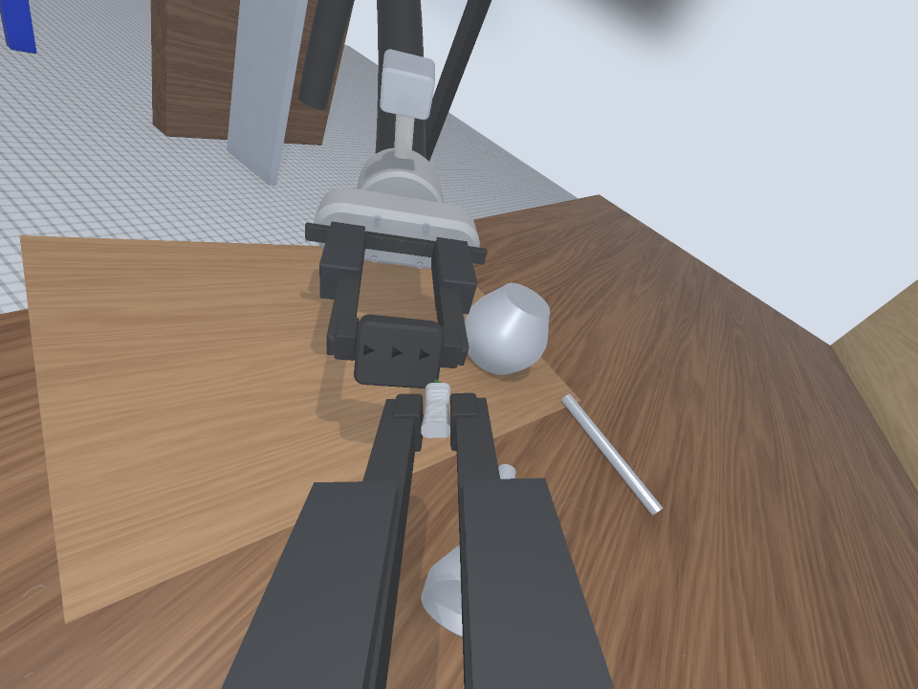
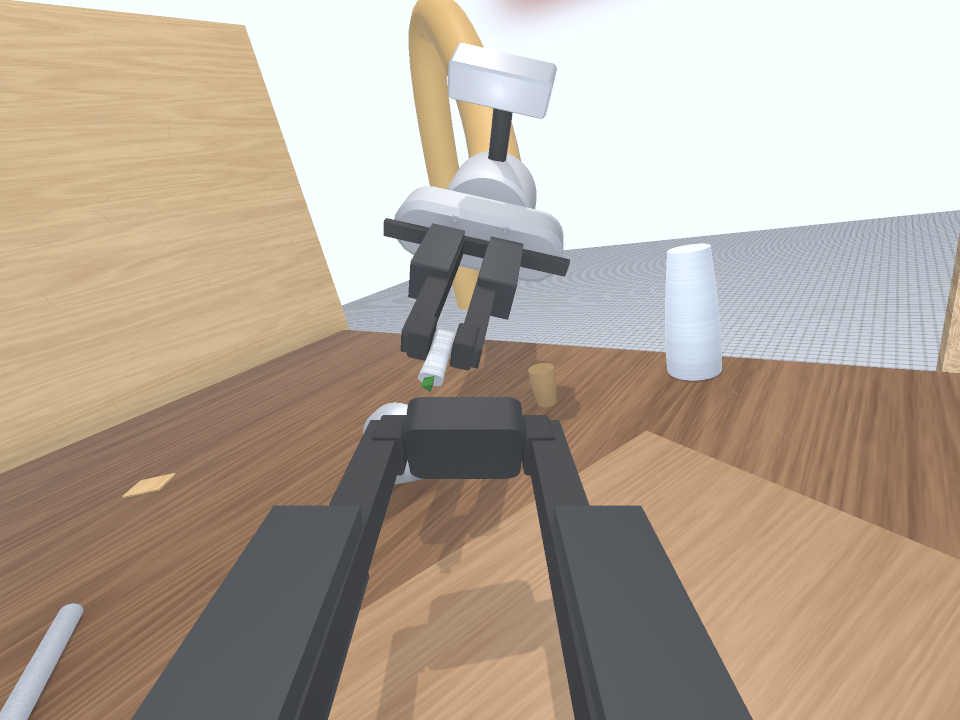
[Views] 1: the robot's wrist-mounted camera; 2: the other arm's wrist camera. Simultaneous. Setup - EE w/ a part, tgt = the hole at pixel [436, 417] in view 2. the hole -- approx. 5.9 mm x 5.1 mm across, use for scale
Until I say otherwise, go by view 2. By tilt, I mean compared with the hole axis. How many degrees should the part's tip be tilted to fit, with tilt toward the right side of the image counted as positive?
9°
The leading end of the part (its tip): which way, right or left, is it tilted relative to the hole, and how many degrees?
Left, 9°
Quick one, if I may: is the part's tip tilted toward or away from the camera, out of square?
Toward
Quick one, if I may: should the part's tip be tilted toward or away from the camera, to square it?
Away
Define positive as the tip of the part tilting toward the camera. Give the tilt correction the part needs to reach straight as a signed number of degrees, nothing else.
-3
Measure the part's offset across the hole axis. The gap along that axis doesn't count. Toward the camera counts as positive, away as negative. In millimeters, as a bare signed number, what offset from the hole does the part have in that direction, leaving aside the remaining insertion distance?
-7
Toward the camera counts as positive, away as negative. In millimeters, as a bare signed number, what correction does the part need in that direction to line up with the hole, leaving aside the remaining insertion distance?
7
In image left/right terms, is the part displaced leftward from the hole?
Yes
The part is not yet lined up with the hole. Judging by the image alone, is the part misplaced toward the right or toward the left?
Toward the left
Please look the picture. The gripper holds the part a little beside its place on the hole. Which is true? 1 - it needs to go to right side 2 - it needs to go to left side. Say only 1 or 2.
1
